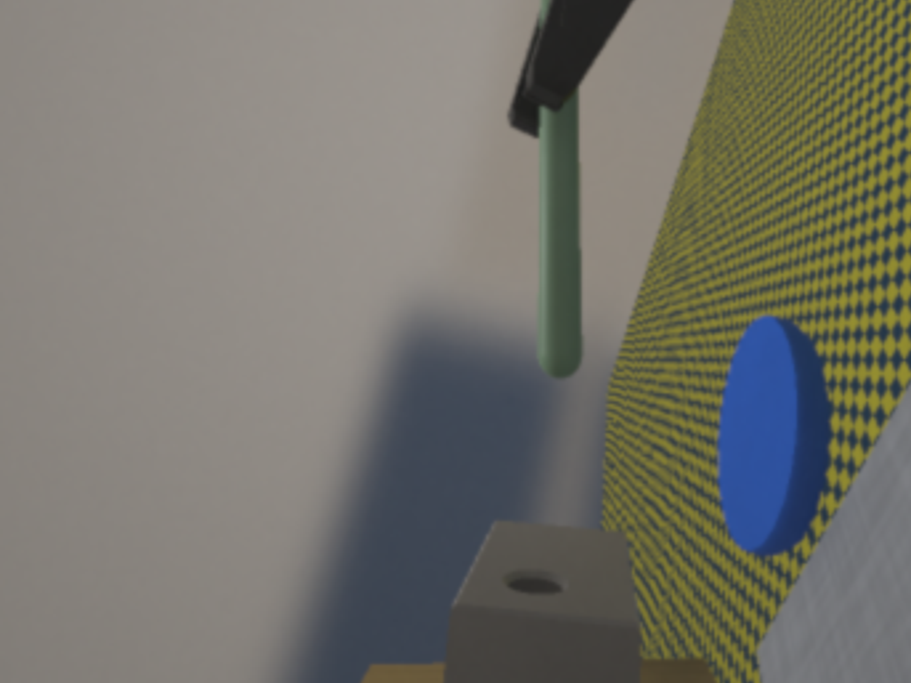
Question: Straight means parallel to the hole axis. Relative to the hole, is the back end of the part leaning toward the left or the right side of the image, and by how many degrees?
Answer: Toward the left side, 4 degrees

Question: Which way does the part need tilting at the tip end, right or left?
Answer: Left

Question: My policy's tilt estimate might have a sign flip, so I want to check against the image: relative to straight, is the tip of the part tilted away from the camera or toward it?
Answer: The tip is tilted toward the camera.

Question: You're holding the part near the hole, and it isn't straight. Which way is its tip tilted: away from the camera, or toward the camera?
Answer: toward

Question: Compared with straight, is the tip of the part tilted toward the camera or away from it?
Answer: The tip is tilted 4° toward the camera.

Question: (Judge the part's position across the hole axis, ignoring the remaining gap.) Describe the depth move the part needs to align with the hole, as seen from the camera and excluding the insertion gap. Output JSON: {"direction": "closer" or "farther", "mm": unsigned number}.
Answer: {"direction": "closer", "mm": 4.3}

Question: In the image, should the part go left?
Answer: Yes

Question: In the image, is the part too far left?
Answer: No

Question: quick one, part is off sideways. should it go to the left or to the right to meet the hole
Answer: to the left
